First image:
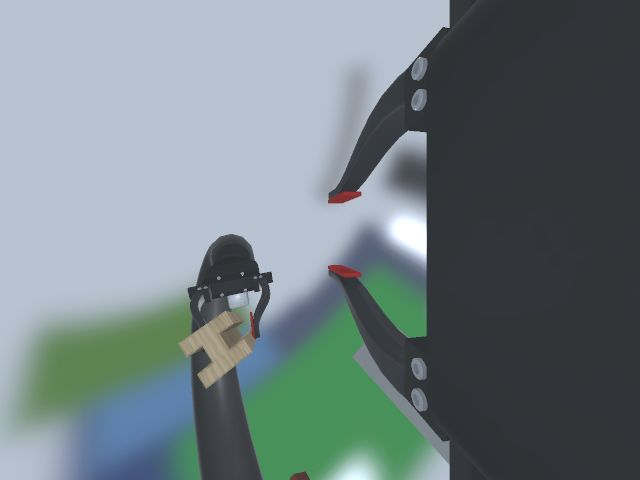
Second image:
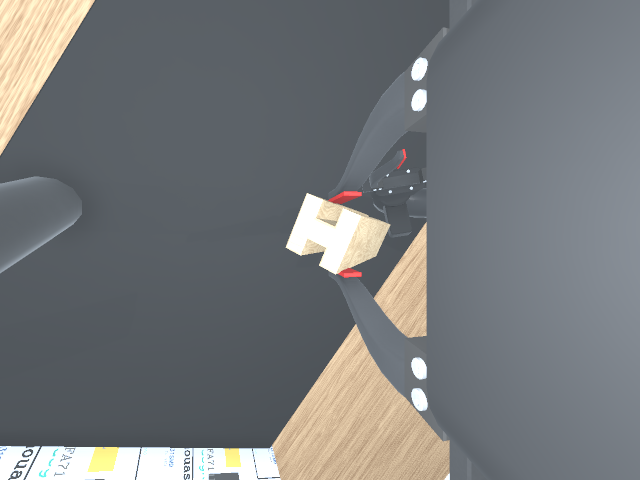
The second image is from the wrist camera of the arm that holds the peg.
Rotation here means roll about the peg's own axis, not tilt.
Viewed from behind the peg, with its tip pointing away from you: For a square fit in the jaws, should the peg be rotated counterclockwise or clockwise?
Counterclockwise
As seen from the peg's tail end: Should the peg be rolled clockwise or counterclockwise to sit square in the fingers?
Counterclockwise
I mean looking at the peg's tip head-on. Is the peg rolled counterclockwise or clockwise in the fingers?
Counterclockwise
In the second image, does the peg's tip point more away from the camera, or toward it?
Away
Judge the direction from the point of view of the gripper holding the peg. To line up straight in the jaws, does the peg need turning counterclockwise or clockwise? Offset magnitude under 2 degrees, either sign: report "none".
Counterclockwise
